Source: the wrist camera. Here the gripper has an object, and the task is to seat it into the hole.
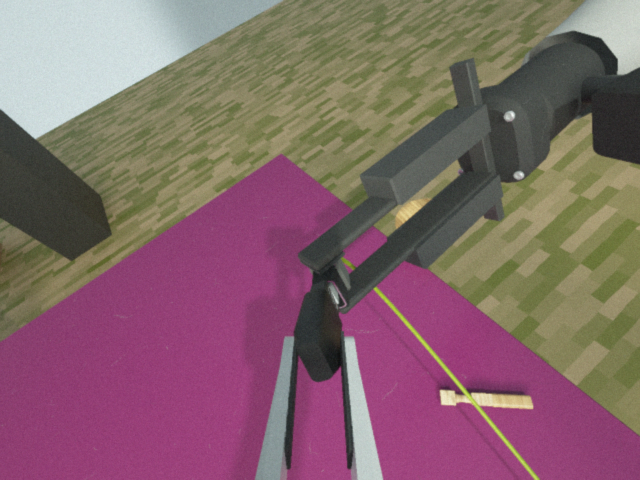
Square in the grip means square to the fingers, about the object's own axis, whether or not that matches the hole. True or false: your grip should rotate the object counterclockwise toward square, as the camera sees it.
False
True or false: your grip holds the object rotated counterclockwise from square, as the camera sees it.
True
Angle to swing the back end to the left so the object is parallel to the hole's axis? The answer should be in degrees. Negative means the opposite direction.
-5
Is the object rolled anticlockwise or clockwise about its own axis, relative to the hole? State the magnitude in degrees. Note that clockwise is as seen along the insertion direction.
1° clockwise
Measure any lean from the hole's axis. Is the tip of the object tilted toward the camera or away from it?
away
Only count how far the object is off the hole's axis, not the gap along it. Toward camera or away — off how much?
5.2 mm toward the camera.
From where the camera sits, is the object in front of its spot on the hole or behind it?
in front
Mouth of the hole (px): (331, 296)
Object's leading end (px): (325, 297)
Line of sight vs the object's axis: 29°
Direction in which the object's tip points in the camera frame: [0.09, -0.31, 0.95]
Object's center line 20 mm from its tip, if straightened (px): (326, 337)
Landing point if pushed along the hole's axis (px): (325, 286)
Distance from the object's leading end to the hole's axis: 5.8 mm
